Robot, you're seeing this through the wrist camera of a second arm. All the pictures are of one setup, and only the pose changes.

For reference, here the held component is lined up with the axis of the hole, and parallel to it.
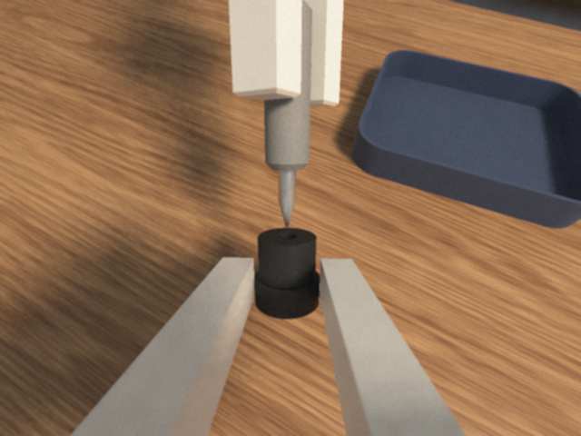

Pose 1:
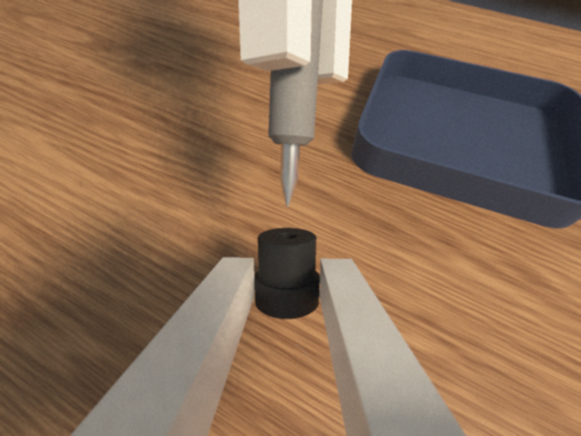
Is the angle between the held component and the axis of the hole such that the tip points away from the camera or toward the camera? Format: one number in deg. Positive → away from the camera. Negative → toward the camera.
-4
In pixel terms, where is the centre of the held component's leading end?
(287, 206)
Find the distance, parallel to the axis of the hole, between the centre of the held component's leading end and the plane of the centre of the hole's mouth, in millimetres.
10 mm
